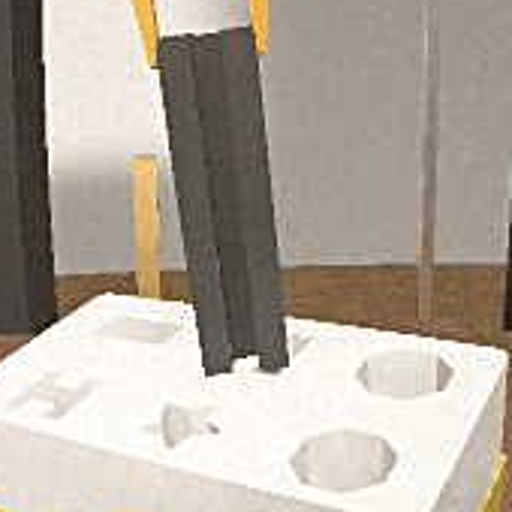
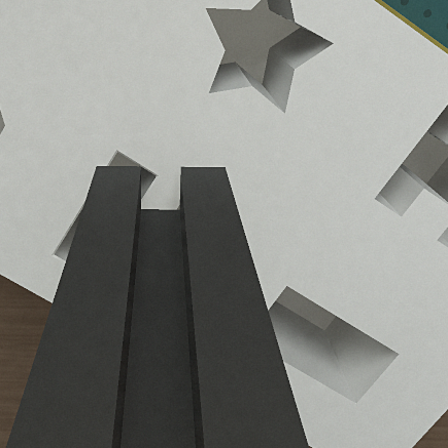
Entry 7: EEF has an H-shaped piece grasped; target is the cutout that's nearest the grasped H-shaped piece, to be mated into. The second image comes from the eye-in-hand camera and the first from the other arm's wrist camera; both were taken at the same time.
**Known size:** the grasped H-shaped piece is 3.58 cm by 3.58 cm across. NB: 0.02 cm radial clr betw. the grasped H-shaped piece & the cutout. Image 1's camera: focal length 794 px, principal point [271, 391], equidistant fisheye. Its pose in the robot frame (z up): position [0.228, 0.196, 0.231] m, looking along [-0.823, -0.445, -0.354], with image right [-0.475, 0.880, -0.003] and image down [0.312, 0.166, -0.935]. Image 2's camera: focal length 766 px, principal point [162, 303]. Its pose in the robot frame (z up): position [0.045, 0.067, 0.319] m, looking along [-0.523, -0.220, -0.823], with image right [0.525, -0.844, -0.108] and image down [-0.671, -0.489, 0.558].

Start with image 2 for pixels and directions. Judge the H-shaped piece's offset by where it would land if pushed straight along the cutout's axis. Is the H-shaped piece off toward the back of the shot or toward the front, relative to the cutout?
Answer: Toward the front

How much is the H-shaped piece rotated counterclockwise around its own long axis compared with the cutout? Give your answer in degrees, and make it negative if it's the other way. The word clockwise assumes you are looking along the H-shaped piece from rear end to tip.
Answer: 32

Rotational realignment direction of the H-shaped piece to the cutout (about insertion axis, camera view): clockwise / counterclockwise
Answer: clockwise

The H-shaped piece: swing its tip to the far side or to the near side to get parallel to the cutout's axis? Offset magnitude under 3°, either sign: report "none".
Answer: none

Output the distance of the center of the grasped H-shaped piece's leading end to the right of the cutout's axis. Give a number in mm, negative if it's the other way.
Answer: 6.1

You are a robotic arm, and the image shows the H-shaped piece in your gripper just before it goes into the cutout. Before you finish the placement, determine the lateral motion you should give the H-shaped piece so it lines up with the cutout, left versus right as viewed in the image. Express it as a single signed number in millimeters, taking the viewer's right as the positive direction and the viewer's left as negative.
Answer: -6.1 mm
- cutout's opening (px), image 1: [259, 349]
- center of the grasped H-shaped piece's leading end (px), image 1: [245, 351]
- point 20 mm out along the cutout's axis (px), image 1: [254, 307]
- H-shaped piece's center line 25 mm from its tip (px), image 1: [238, 299]
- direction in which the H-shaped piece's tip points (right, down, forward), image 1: [0.10, 0.85, 0.51]
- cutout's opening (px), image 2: [138, 237]
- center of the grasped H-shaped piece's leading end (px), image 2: [160, 227]
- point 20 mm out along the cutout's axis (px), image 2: [136, 262]
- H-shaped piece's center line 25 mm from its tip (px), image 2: [160, 258]
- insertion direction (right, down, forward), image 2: [0.00, -0.41, 0.91]
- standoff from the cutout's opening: 1.3 mm
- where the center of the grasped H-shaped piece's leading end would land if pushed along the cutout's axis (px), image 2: [160, 226]
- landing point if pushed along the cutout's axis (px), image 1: [245, 354]
